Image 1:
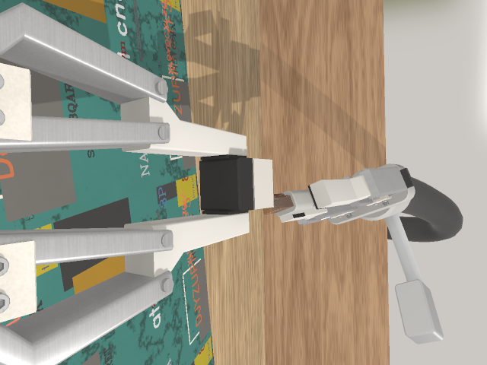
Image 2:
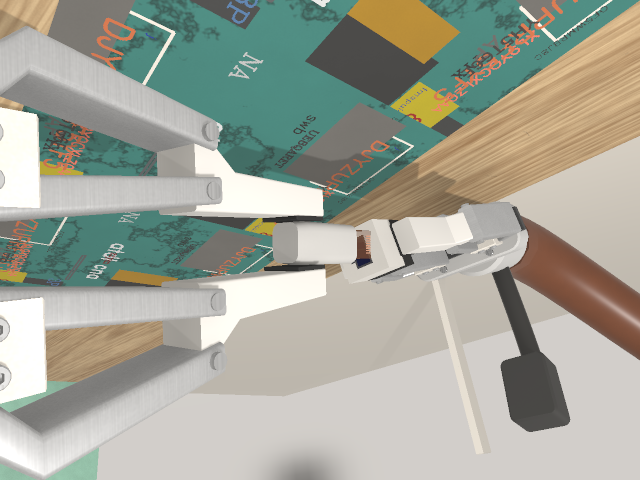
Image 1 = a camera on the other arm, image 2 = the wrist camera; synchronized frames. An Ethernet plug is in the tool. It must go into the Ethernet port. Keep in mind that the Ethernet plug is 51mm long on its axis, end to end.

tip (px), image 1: (270, 205)
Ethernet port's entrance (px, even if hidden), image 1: (252, 183)
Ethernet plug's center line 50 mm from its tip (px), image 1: (308, 200)
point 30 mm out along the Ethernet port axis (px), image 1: (282, 183)
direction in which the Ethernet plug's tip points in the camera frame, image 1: [-0.55, 0.01, -0.83]
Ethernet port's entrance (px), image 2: (360, 252)
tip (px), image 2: (364, 244)
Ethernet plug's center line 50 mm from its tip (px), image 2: (286, 242)
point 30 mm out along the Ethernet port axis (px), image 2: (322, 254)
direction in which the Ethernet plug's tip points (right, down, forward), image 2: [0.60, 0.02, 0.80]
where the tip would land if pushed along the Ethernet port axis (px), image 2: (381, 243)
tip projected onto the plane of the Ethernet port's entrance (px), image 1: (254, 207)
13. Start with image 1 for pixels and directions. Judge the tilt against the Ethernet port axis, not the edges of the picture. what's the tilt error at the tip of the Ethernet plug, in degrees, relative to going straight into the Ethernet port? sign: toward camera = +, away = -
+2°
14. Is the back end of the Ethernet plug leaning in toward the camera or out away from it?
away
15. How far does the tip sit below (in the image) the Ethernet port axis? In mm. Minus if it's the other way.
+11.8
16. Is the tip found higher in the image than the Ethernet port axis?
no
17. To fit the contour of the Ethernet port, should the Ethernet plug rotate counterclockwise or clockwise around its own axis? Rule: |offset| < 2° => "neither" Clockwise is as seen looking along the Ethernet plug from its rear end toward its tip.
counterclockwise
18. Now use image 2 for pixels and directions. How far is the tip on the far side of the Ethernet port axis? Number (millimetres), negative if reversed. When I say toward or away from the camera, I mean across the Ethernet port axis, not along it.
-11.4
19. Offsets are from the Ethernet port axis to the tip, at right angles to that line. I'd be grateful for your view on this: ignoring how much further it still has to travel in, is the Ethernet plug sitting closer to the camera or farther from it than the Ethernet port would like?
closer
